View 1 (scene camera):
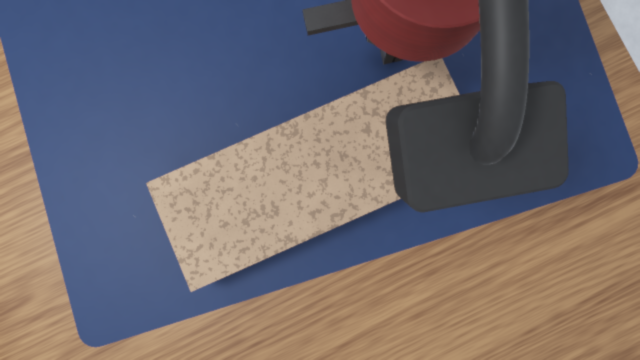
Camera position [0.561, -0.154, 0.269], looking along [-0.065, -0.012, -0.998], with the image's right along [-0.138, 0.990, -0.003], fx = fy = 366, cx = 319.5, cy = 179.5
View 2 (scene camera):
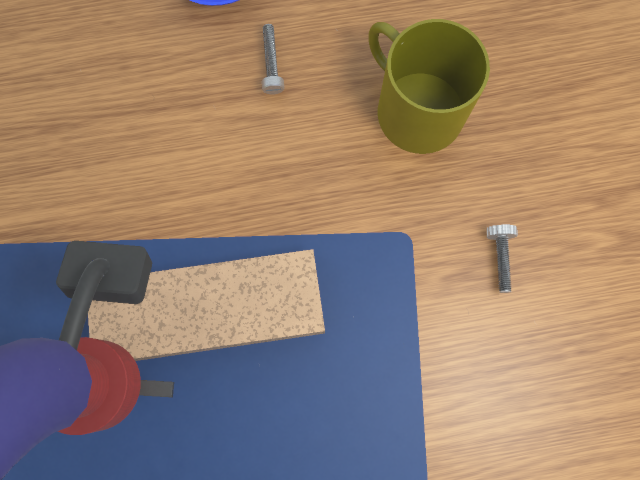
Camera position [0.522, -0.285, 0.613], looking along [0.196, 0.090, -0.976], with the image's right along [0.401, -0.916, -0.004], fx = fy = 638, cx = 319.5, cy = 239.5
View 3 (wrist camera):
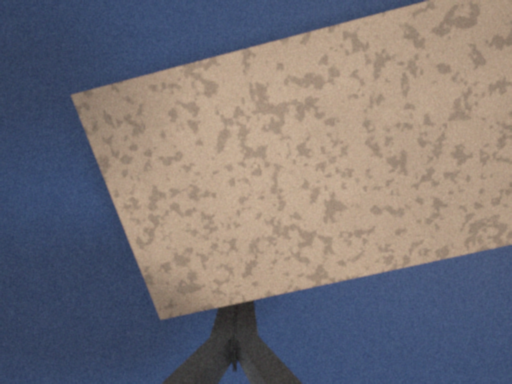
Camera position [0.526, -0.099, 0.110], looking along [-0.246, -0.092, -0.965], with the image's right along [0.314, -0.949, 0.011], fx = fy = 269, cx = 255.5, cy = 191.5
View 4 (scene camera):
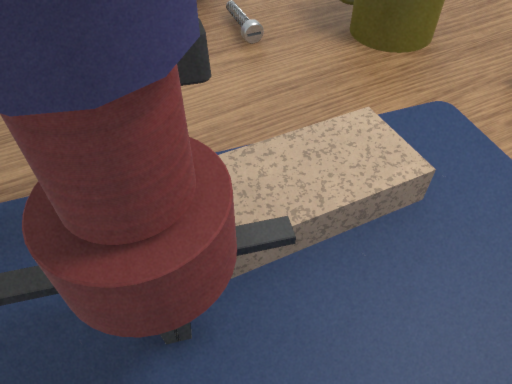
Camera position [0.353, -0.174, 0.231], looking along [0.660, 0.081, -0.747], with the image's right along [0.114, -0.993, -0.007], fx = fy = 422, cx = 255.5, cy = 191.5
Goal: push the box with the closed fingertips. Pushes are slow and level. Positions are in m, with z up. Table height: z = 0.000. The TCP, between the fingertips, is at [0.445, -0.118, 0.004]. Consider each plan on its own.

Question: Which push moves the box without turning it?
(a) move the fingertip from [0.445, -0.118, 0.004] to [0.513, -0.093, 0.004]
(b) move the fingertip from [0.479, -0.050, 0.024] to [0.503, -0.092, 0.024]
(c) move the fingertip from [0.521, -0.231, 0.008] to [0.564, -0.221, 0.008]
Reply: (b)

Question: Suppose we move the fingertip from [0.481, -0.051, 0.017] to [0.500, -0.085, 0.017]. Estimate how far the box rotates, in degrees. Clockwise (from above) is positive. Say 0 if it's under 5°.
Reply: 0

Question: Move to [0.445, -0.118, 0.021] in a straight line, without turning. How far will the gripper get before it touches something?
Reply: All the way

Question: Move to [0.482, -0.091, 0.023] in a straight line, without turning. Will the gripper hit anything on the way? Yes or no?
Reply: Yes
